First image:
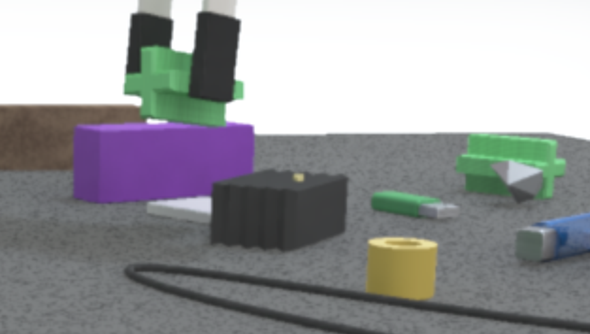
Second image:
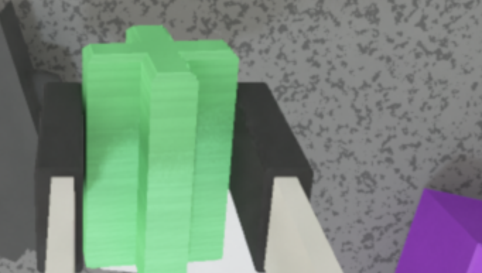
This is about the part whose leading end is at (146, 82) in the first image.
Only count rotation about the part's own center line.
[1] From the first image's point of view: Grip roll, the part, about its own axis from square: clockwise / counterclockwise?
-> counterclockwise
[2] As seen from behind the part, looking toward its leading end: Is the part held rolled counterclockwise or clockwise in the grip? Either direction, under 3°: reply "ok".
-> clockwise
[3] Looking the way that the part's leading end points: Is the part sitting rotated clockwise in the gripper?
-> yes
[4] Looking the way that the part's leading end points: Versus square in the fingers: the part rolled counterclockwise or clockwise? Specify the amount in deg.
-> clockwise, 6°
